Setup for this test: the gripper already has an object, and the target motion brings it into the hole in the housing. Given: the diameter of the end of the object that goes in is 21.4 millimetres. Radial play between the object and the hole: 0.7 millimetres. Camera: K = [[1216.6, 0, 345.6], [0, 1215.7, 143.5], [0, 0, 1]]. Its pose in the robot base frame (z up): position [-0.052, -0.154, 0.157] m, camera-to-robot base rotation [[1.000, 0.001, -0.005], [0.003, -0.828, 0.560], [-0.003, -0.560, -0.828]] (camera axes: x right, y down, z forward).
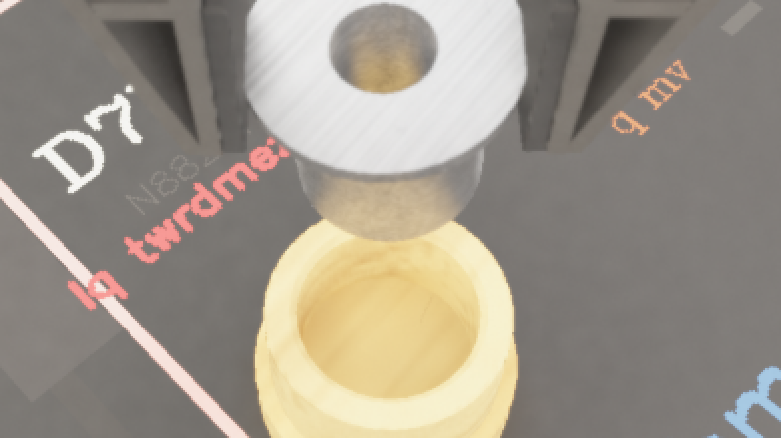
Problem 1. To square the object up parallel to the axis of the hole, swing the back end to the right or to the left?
right
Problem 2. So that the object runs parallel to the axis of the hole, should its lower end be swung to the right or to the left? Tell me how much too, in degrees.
3° left
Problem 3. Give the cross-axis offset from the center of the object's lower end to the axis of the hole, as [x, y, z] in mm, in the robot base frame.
[0.1, -10.8, 0.0]
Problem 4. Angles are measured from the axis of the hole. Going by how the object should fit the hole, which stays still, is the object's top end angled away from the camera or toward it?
The top end is angled 4 degrees toward the camera.
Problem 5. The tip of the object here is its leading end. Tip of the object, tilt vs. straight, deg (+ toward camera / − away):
-4°
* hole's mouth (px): [388, 308]
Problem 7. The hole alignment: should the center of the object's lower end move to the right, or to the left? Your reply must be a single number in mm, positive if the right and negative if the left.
0.8
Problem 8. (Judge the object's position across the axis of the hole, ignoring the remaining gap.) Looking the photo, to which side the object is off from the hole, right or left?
Left
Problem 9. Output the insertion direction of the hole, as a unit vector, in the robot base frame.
[0.00, 0.00, -1.00]
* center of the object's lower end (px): [389, 158]
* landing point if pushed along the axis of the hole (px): [386, 232]
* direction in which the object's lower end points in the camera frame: [0.06, 0.51, 0.86]
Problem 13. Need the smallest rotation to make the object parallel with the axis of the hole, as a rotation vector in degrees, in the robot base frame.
[-4, 3, 0]
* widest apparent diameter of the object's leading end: 184 px
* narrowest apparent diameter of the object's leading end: 159 px
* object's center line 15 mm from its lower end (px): [385, 88]
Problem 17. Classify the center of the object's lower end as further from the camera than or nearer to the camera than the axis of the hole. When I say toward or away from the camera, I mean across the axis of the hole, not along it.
further
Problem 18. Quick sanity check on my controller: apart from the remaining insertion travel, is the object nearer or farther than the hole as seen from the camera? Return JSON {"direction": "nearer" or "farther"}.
{"direction": "farther"}
